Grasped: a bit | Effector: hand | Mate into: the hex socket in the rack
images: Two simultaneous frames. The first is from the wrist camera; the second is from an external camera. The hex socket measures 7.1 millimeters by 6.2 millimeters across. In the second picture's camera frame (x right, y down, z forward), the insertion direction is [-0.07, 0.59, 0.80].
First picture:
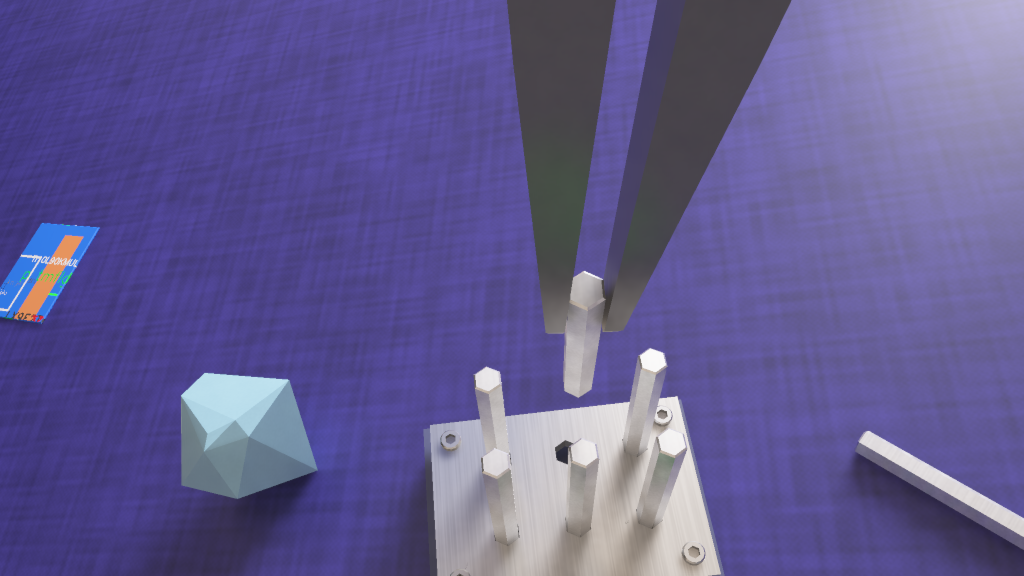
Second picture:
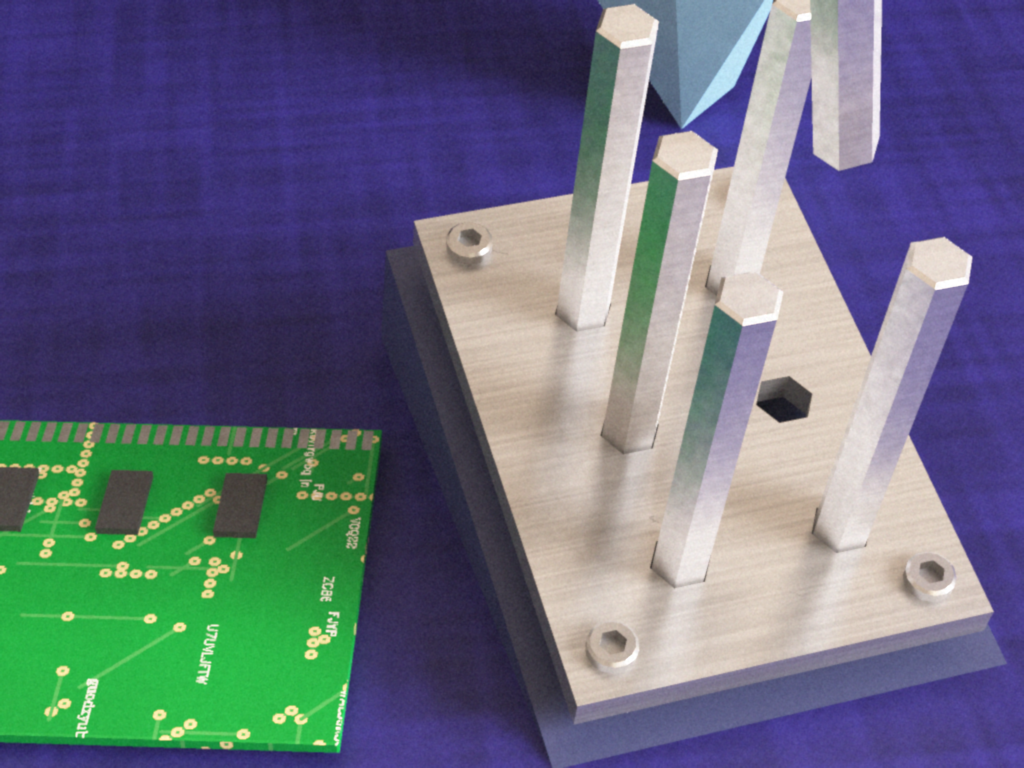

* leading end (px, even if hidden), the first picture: (577, 383)
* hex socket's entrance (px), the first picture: (567, 452)
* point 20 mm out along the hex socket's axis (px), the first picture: (568, 420)
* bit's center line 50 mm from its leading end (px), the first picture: (584, 300)
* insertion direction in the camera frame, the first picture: [0.04, 0.56, 0.83]
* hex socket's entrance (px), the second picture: (784, 399)
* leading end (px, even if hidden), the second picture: (846, 147)
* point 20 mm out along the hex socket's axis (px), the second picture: (816, 291)
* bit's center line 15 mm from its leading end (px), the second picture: (846, 40)
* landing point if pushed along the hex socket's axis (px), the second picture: (768, 411)
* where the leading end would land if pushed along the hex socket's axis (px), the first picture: (572, 460)
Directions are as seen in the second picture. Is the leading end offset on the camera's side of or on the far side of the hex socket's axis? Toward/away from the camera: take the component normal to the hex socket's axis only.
camera's side
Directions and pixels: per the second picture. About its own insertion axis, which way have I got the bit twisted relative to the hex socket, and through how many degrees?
Clockwise, through 4 degrees.
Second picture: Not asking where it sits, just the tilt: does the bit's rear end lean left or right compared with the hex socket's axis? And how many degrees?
left, 11 degrees
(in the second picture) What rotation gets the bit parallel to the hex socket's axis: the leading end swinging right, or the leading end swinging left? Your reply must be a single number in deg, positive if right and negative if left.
-11
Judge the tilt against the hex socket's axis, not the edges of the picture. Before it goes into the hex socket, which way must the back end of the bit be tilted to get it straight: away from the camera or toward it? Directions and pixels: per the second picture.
The back end must be tilted 5° away from the camera.
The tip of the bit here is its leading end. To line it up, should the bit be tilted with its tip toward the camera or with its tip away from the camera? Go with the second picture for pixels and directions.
Tilt it 5° with its tip toward the camera.
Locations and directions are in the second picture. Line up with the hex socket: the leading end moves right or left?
right
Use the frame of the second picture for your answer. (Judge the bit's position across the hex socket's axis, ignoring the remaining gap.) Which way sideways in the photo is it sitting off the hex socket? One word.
left
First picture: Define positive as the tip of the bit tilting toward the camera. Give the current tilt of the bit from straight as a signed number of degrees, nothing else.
-12
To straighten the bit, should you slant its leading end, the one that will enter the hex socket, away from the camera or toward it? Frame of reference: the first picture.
toward
